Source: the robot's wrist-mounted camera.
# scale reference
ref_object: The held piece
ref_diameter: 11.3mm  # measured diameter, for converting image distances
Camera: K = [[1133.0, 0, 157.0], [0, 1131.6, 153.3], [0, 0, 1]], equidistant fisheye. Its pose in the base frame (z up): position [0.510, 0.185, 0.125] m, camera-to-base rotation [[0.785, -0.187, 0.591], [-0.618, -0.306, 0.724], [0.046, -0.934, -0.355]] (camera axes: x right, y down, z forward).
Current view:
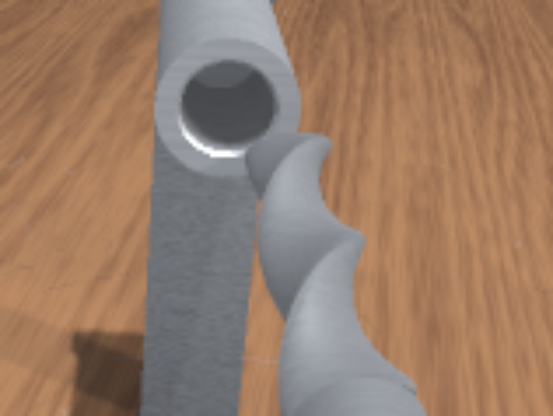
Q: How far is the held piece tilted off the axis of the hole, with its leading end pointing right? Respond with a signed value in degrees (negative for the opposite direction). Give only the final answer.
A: 0.0

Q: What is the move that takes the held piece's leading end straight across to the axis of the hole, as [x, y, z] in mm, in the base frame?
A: [-6.2, 5.0, 4.7]

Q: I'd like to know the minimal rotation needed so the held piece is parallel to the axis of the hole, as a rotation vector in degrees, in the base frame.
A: [0, 0, 0]

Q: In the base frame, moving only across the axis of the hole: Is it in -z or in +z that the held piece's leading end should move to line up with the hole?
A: +z

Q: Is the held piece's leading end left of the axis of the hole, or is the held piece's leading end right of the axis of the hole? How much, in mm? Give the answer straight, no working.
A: 6.5 mm right

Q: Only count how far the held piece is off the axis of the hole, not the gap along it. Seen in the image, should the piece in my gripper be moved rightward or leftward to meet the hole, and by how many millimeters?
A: Leftward, 6.5 mm

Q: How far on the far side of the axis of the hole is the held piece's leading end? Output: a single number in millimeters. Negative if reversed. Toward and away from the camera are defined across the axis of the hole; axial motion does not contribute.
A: +6.6

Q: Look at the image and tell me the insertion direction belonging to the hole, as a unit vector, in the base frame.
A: [0.63, 0.77, 0.00]

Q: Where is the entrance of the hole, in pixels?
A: (227, 109)

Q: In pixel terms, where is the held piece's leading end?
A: (288, 151)

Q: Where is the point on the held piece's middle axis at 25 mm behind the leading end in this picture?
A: (308, 234)

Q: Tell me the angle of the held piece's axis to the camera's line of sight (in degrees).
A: 21.4

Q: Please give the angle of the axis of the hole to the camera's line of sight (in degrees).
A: 18.7

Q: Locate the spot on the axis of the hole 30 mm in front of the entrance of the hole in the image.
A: (239, 202)

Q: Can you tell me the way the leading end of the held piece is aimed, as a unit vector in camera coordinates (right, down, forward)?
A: [0.02, -0.35, 0.93]

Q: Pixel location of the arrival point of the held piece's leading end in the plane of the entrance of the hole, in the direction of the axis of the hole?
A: (287, 147)
